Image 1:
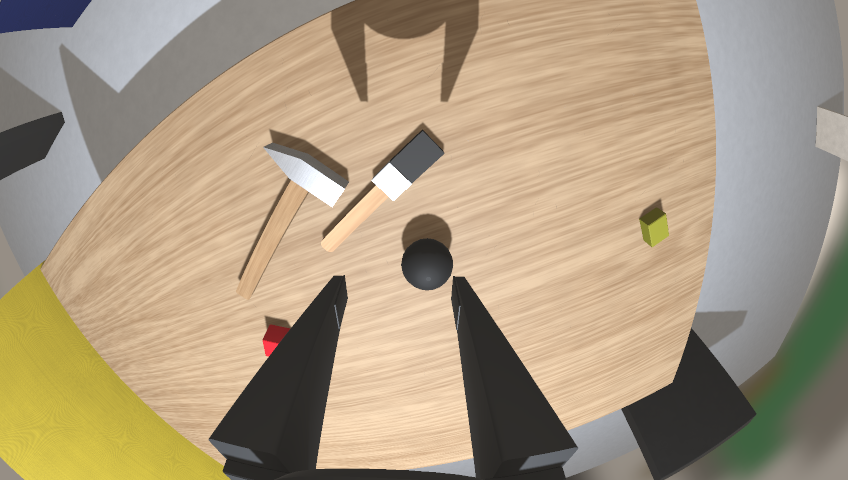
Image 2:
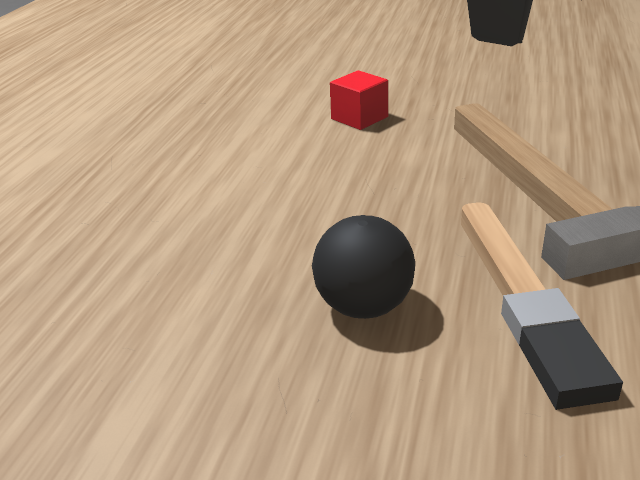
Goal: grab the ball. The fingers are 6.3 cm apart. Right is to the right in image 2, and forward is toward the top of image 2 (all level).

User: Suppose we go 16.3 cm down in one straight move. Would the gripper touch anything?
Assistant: Yes
